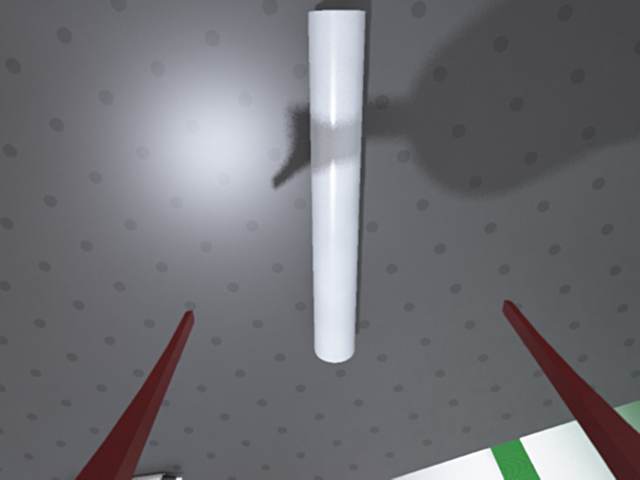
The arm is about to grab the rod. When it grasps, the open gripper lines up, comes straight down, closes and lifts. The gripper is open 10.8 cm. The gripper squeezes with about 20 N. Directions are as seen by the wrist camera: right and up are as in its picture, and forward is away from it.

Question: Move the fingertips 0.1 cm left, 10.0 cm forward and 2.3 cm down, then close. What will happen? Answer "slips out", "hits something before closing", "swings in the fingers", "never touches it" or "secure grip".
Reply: secure grip

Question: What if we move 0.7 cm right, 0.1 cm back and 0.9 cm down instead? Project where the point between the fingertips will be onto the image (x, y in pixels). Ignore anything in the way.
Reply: [369, 337]

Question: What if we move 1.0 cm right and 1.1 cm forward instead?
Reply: [373, 305]
